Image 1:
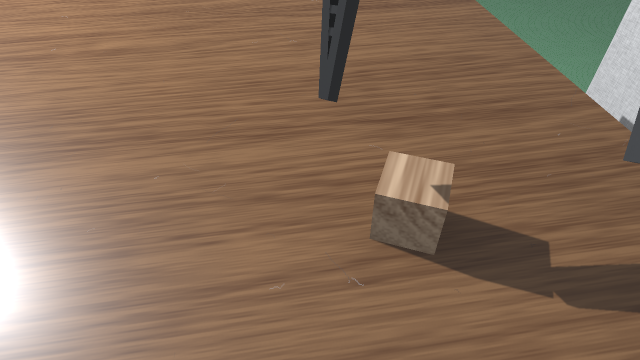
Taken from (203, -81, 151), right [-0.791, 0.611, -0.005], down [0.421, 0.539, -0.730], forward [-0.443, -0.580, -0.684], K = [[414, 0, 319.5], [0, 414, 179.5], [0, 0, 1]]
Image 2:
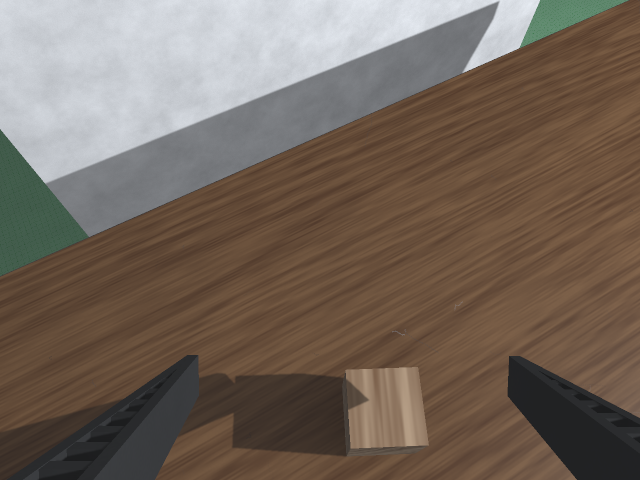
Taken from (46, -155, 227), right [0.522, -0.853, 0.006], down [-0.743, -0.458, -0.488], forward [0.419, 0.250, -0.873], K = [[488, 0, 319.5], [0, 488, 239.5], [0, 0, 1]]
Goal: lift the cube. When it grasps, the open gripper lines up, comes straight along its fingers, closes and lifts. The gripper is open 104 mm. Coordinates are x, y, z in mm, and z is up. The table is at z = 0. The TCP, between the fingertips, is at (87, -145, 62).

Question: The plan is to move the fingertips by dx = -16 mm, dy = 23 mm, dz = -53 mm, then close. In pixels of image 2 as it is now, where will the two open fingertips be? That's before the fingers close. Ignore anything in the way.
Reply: (159, 409) and (401, 410)

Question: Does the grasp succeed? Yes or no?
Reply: No

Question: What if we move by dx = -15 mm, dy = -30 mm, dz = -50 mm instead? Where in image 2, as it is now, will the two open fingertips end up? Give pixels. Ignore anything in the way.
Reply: (261, 477) and (522, 477)
